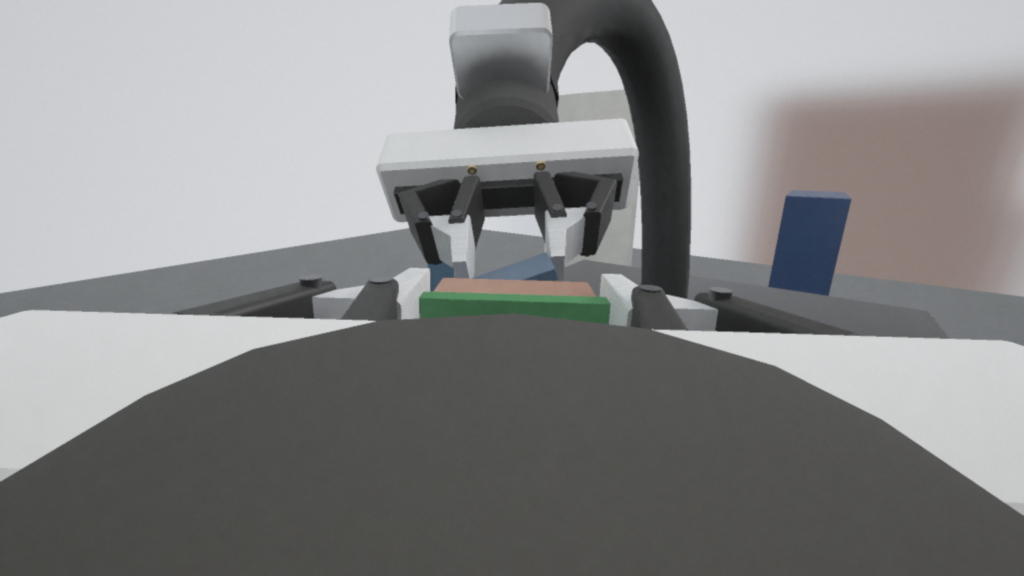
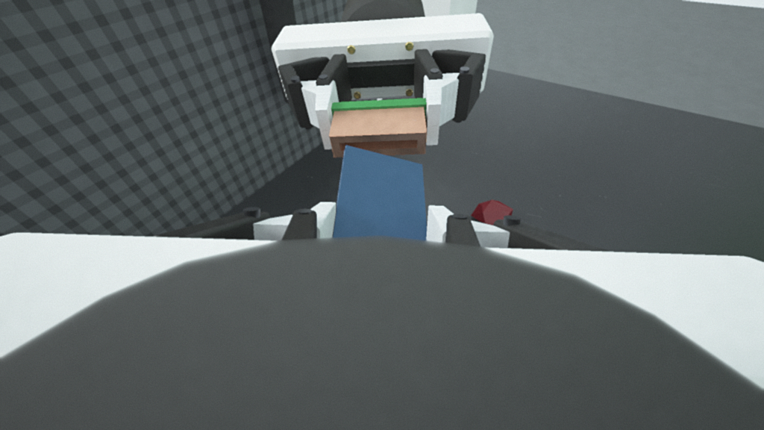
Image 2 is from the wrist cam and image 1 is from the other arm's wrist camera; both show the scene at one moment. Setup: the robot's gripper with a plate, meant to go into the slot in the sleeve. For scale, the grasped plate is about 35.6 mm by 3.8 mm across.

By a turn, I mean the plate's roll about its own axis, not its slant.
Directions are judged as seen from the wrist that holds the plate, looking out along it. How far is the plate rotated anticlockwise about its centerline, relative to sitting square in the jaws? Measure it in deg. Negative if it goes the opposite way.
-16
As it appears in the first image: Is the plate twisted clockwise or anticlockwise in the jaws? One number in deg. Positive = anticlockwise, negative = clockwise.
16
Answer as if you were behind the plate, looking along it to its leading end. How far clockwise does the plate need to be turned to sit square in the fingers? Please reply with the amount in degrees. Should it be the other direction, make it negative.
-16
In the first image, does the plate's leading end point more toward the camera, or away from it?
toward
